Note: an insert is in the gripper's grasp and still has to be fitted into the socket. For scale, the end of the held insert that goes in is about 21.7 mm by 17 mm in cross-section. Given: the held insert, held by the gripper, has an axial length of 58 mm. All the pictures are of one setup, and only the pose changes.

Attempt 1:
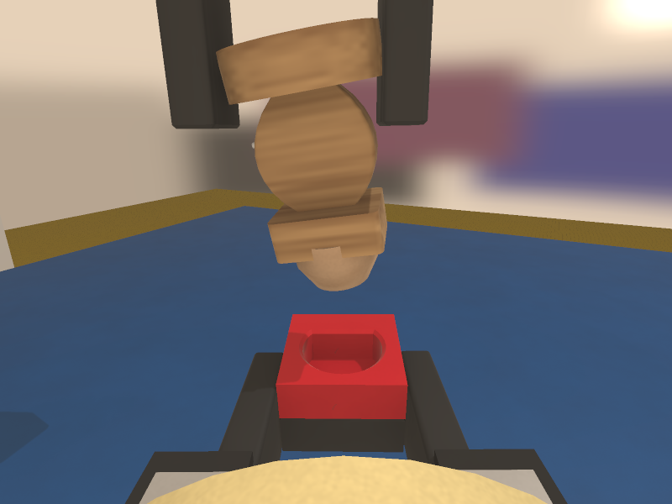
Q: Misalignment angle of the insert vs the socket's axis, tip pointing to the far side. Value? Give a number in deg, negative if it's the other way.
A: +0.5
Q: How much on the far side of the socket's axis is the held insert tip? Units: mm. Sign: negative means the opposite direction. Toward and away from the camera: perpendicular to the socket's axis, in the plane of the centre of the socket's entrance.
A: +0.1
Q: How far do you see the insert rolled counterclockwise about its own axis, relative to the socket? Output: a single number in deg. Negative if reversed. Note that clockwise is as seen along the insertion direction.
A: -7.7
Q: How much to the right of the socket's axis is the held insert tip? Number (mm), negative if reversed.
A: +0.1
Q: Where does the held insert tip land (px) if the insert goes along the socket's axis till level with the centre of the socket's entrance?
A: (342, 344)

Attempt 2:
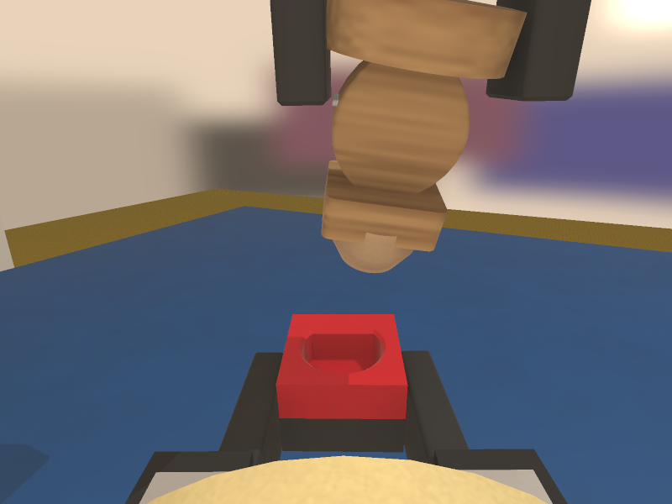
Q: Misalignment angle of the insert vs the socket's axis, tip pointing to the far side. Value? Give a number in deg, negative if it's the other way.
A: +12.0
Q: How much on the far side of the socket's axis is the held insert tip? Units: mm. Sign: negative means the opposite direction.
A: -0.2
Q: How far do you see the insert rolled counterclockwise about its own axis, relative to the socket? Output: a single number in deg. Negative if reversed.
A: +1.9
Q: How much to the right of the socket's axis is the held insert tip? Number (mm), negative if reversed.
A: +7.0
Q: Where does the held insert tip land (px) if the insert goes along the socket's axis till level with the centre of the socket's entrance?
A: (366, 345)

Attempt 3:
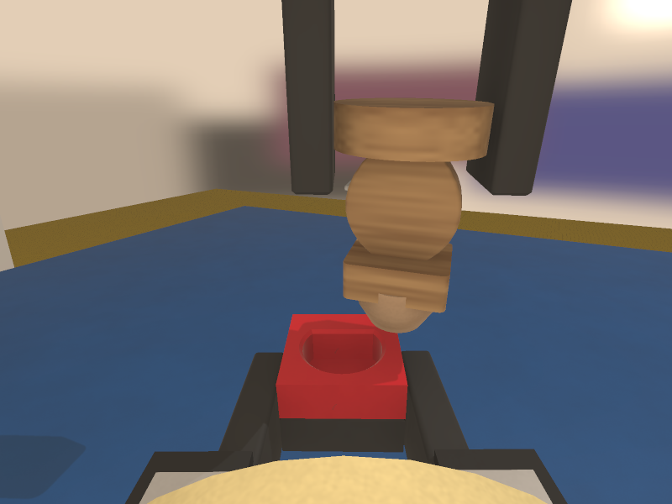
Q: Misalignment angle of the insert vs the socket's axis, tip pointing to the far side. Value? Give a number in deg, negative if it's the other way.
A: +2.0
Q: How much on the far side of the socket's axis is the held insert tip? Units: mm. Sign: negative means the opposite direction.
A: +3.1
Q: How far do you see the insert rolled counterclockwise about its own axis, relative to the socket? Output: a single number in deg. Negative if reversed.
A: -14.9
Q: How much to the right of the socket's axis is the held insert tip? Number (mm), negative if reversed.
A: +15.1
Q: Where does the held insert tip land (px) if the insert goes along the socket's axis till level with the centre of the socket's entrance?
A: (394, 340)

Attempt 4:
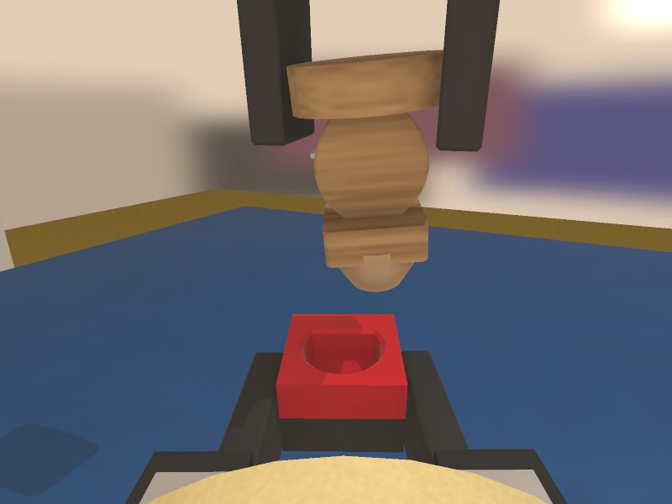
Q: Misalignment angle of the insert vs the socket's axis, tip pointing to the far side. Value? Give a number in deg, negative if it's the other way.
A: +5.2
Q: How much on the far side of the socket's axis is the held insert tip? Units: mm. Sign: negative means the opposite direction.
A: +8.6
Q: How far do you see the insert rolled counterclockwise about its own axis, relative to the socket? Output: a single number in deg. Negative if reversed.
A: +0.2
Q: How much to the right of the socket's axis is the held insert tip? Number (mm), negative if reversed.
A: +9.7
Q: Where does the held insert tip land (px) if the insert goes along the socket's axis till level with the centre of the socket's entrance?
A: (375, 328)

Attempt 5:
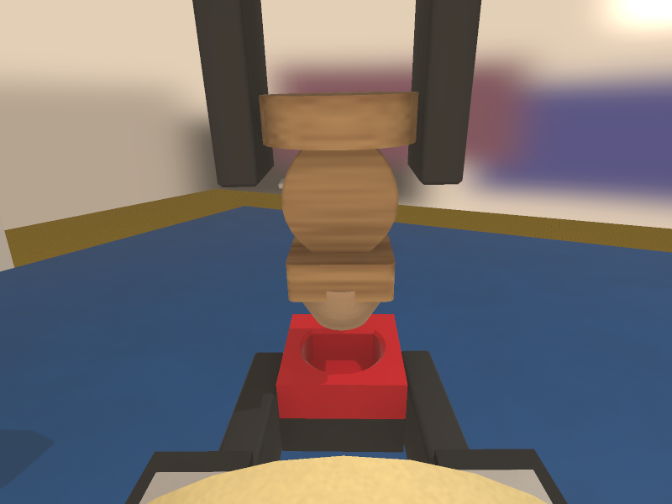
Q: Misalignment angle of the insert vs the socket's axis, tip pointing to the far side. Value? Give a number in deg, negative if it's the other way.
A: 0.0
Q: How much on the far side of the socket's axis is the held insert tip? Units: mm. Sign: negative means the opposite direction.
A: 0.0
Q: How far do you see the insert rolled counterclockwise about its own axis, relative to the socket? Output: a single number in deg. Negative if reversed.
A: 0.0
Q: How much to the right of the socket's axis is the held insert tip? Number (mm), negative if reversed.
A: 0.0
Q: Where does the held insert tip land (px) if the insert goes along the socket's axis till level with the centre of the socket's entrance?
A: (342, 344)

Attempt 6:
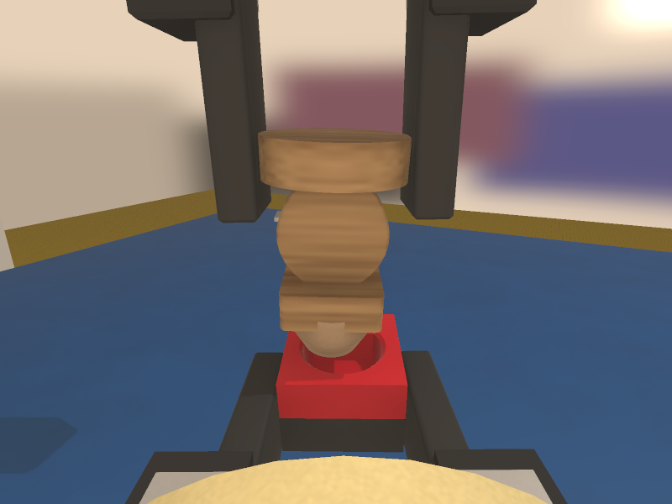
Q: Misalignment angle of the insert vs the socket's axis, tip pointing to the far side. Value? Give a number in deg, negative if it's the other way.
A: +0.3
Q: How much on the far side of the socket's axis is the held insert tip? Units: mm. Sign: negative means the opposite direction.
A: +0.3
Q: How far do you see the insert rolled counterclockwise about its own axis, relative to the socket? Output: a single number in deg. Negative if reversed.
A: +1.4
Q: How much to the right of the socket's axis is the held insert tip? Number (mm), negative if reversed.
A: -3.3
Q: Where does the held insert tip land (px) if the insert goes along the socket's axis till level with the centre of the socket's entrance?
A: (330, 344)

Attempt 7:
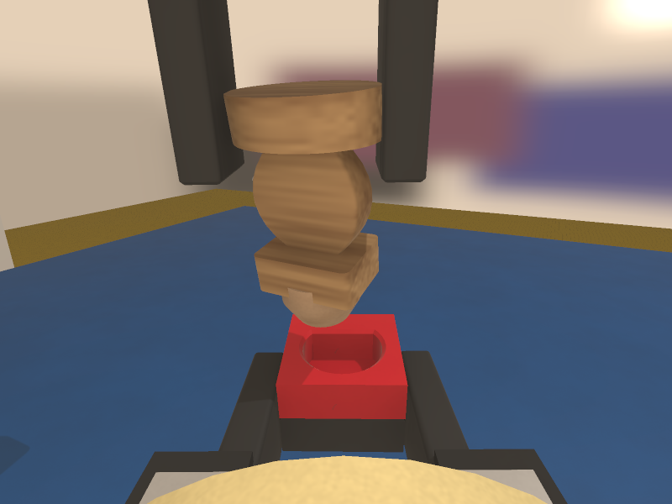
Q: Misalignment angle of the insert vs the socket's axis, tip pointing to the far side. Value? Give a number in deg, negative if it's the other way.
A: +5.3
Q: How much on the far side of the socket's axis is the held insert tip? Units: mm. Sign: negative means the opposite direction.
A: +0.1
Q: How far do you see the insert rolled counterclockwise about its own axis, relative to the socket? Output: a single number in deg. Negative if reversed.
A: -24.8
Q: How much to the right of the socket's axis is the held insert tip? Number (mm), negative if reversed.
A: -4.9
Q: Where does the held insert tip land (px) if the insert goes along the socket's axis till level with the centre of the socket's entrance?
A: (325, 345)
